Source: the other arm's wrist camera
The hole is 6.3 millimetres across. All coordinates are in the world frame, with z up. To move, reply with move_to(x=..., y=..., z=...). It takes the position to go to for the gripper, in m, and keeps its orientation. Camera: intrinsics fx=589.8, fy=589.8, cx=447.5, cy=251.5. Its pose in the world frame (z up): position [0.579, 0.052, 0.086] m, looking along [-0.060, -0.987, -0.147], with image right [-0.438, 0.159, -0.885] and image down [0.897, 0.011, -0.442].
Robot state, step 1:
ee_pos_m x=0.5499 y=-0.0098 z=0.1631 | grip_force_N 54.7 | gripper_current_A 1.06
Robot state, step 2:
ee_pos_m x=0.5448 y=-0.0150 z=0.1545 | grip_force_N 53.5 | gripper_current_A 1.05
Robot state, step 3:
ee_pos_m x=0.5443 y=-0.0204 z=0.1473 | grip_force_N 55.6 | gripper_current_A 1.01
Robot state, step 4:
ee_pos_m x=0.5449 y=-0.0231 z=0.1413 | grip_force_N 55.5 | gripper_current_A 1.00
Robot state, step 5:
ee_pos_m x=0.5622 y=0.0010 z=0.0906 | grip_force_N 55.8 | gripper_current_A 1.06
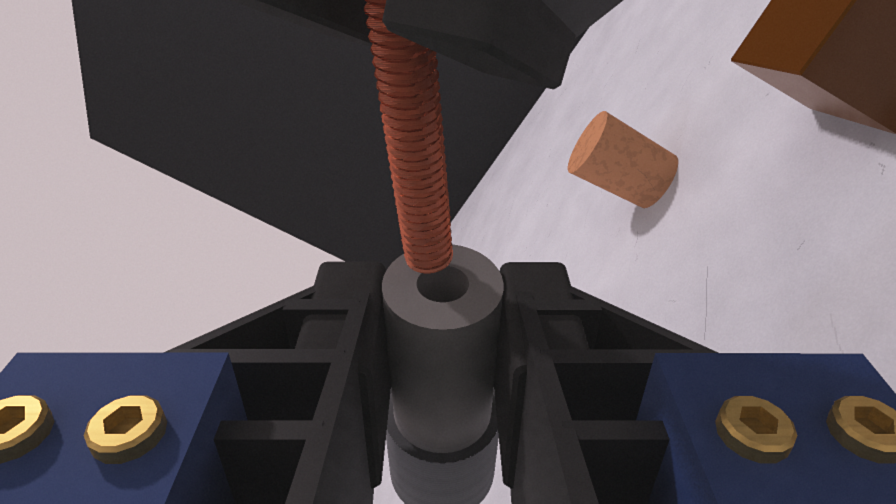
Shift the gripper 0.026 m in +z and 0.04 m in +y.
move_to(x=0.5622, y=0.0410, z=0.1166)
